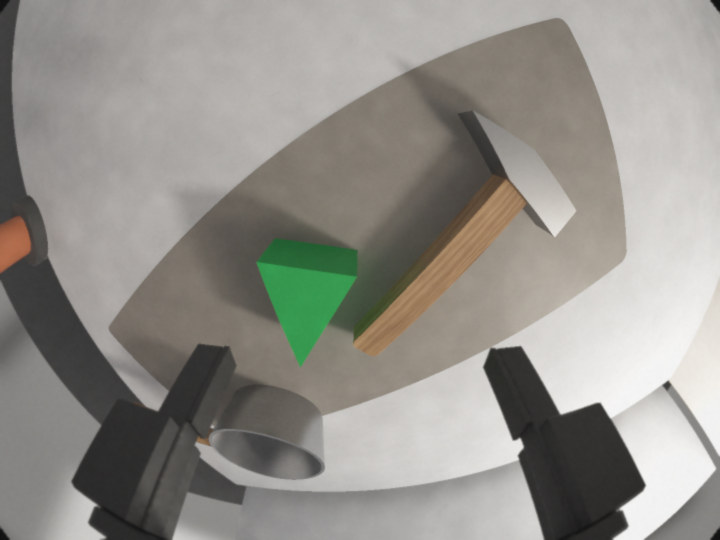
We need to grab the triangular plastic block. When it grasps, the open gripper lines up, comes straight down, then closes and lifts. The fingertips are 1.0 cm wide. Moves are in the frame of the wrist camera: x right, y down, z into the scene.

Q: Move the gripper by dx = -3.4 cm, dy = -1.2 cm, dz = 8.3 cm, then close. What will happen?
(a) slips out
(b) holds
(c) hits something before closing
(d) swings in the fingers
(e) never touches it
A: b

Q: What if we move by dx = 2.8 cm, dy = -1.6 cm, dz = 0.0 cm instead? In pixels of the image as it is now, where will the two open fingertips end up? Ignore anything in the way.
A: [308, 313] and [549, 308]

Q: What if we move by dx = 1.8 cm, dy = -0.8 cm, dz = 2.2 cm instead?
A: [293, 323] and [501, 320]

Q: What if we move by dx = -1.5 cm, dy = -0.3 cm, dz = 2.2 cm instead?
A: [224, 332] and [431, 338]

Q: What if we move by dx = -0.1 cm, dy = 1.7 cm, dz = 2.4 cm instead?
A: [258, 375] and [457, 376]
